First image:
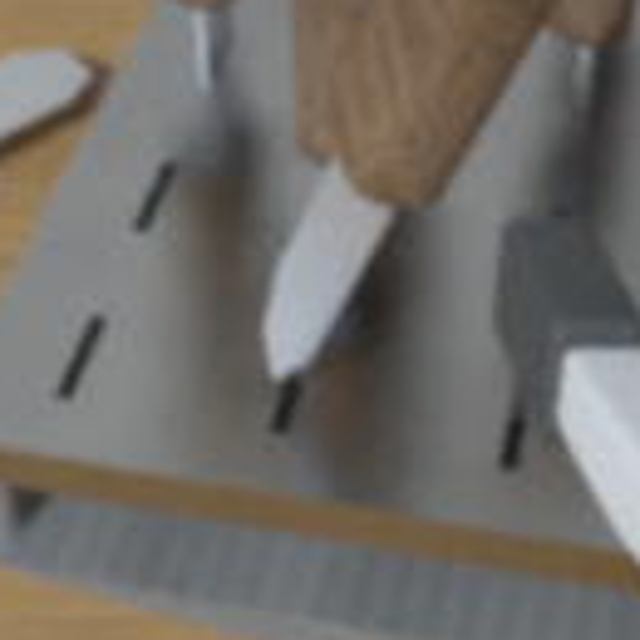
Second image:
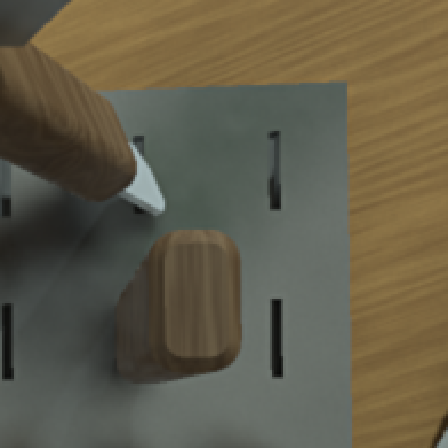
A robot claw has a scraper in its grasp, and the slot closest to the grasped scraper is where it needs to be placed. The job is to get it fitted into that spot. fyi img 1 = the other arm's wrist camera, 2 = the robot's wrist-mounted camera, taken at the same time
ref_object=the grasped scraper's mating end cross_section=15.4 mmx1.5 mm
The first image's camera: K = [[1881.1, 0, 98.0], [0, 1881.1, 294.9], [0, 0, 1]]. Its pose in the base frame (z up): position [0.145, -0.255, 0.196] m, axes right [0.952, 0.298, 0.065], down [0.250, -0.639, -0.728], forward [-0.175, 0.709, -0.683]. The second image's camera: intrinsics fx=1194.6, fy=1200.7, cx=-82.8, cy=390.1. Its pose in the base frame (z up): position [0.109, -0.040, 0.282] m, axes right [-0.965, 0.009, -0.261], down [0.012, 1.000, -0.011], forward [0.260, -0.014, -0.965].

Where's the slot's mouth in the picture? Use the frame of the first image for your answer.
(292, 388)

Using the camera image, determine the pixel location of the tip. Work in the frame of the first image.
(271, 353)

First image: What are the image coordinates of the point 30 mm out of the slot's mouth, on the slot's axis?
(288, 200)

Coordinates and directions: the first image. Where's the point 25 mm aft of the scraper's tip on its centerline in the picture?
(342, 221)

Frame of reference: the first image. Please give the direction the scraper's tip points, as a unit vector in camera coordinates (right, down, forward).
[-0.27, 0.64, 0.72]

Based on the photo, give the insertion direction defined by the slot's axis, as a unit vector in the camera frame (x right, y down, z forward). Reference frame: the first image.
[0.08, 0.76, 0.65]

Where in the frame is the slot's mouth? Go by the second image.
(138, 174)

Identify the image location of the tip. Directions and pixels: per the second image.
(156, 187)

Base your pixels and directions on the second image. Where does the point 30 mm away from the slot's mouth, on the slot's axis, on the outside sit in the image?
(150, 143)

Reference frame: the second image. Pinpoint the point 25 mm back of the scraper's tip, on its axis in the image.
(117, 163)

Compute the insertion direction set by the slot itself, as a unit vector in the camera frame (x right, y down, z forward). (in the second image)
[0.11, 0.01, 0.99]

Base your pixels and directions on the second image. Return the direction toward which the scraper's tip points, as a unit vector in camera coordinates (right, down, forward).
[0.47, 0.03, 0.88]

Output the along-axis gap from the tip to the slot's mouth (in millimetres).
3

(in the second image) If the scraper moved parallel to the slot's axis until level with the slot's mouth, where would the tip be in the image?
(154, 189)

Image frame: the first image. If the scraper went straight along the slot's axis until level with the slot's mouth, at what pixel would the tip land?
(271, 368)

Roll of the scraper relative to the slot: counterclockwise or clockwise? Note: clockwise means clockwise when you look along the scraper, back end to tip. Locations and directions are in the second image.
counterclockwise

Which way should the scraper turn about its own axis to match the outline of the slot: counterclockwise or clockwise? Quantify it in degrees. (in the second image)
23° clockwise

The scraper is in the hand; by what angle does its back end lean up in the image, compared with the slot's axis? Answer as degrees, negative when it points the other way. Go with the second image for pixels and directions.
1

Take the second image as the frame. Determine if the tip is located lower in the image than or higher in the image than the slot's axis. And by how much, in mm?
3 mm lower

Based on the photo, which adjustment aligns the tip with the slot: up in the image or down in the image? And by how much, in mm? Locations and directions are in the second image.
3 mm up

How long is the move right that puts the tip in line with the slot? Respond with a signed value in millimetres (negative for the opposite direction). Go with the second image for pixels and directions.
-3

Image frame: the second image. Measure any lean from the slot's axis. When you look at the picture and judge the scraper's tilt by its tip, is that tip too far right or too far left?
The tip is too far right.

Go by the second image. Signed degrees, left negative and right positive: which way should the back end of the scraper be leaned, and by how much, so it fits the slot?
+22°
